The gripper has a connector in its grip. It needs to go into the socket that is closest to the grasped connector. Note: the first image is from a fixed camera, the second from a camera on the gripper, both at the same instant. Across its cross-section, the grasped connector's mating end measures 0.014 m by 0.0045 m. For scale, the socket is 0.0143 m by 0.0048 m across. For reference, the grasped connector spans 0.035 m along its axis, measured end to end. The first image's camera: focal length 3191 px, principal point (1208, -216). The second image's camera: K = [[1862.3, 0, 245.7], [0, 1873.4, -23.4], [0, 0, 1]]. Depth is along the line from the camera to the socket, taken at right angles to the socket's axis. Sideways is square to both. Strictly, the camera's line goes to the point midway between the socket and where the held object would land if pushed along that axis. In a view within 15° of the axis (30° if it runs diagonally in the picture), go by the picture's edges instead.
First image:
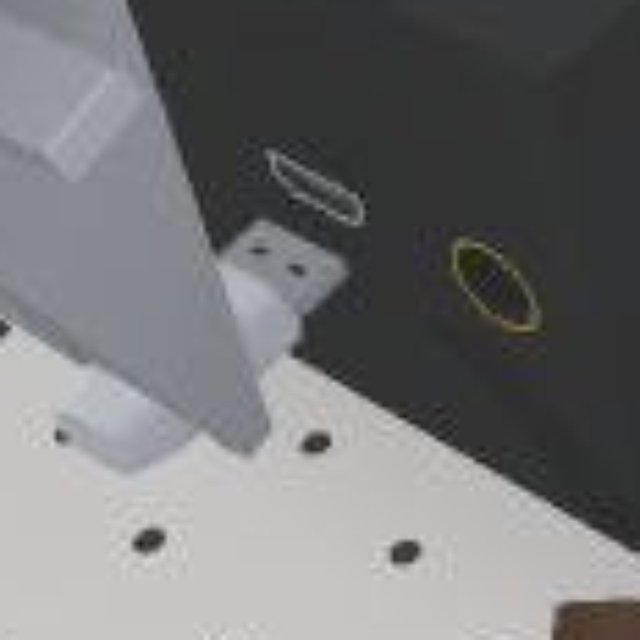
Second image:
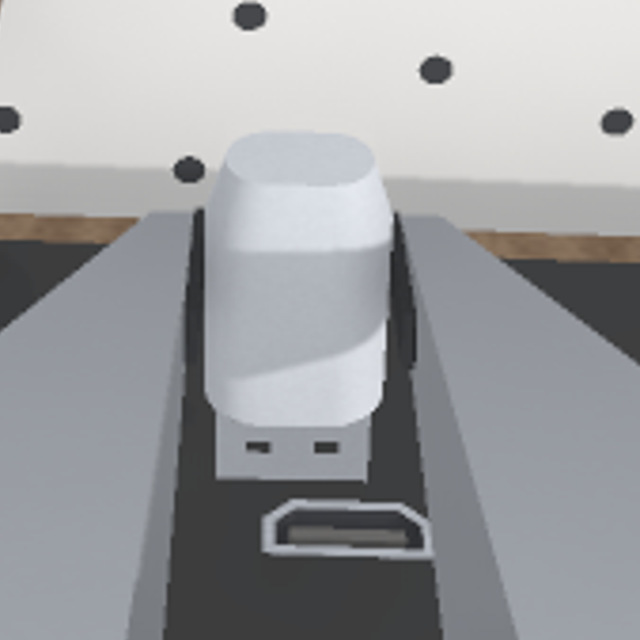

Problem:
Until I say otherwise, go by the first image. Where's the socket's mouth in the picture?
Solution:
(318, 191)
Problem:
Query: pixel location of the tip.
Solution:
(307, 250)
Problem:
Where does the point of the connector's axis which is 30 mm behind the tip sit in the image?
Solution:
(126, 415)
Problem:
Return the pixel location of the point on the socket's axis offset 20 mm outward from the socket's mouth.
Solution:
(198, 292)
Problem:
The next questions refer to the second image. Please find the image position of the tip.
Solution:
(291, 463)
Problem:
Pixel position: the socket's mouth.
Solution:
(348, 528)
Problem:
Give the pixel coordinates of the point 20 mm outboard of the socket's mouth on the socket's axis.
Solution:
(363, 370)
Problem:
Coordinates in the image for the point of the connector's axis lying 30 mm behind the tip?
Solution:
(298, 205)
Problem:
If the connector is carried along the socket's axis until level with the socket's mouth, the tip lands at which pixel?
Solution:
(287, 522)
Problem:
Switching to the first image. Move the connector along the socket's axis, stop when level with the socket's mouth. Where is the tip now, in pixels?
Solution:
(351, 212)
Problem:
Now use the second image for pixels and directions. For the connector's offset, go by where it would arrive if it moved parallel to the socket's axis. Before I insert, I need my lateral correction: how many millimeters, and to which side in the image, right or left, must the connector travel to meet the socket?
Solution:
5.9 mm, right
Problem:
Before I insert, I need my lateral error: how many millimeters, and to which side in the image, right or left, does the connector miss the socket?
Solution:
5.9 mm, left
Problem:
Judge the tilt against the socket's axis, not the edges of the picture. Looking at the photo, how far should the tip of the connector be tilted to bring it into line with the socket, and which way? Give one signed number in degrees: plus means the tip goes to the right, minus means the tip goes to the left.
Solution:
-2°
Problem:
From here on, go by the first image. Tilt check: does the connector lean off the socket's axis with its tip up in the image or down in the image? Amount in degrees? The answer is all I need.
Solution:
up, 2 degrees
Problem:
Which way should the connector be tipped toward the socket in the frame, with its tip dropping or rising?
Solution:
dropping
